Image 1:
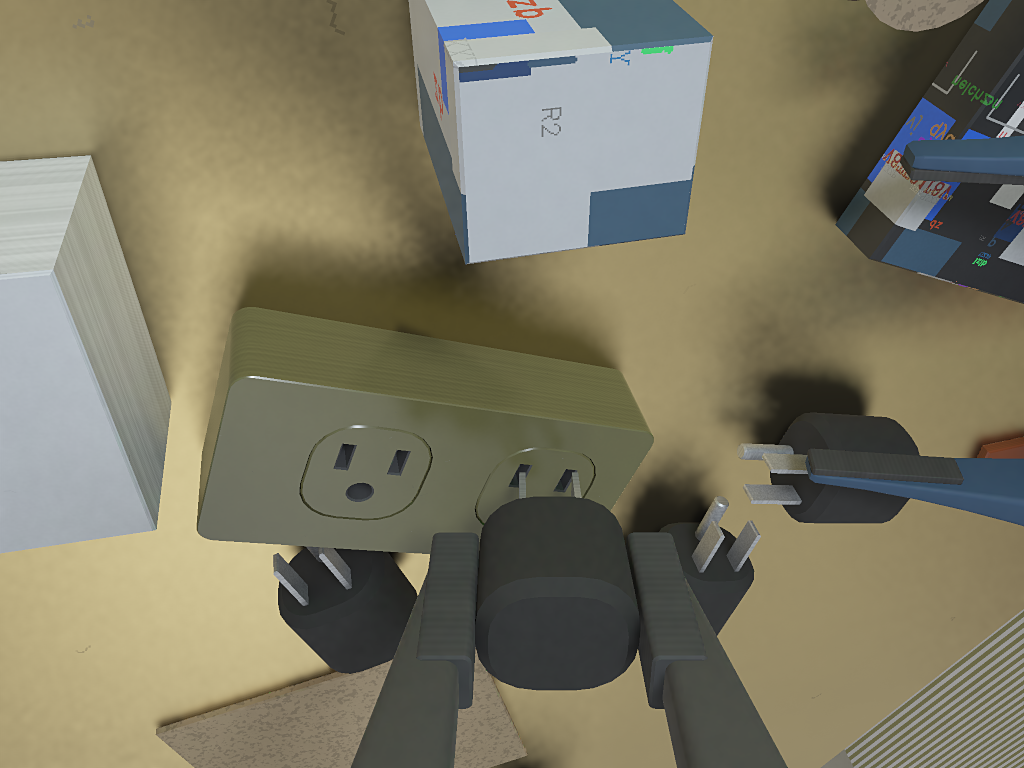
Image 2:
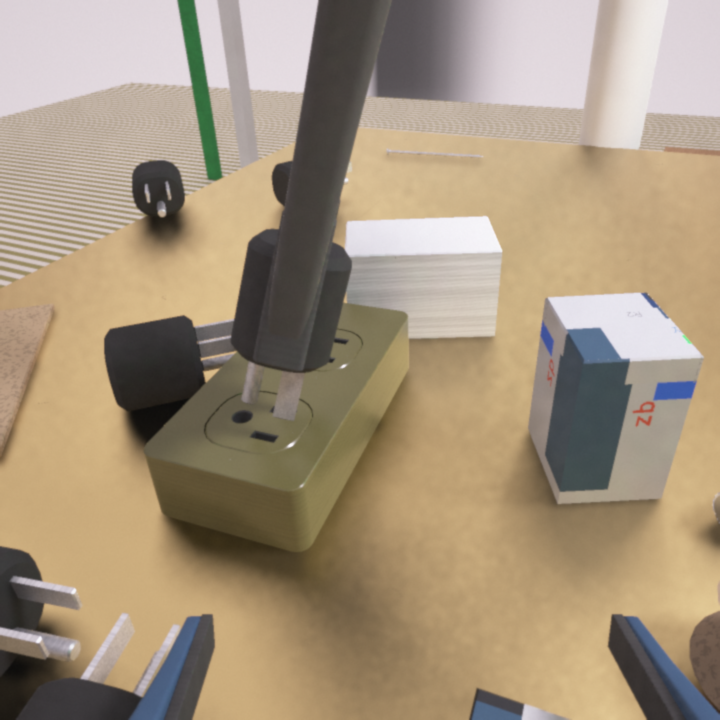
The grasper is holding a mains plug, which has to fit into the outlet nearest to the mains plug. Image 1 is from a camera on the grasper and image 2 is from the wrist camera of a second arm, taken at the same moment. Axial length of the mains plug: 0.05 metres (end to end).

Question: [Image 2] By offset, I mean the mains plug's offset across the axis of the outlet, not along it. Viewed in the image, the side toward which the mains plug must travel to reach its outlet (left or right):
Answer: Left

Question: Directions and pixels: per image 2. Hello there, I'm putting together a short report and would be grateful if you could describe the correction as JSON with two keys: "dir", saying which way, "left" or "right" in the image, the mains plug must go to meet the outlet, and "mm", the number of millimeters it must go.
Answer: {"dir": "left", "mm": 4}

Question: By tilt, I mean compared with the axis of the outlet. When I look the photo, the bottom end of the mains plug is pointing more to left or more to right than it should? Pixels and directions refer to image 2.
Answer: left

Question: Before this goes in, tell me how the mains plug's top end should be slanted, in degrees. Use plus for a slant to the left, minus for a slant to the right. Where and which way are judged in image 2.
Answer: +18°

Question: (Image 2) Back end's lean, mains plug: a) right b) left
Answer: a

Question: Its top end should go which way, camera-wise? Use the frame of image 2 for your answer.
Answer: Toward the camera.

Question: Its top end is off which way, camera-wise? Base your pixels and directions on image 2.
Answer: Away from the camera.

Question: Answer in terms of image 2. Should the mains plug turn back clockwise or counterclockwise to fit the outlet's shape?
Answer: clockwise

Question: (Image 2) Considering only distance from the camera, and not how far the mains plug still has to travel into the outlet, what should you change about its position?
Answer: Move it farther from the camera

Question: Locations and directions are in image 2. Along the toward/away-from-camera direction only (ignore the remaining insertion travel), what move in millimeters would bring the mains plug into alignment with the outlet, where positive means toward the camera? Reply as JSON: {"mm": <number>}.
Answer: {"mm": -2}

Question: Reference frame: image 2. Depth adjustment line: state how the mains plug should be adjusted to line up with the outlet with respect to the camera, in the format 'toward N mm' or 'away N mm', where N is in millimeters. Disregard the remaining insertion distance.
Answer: away 2 mm
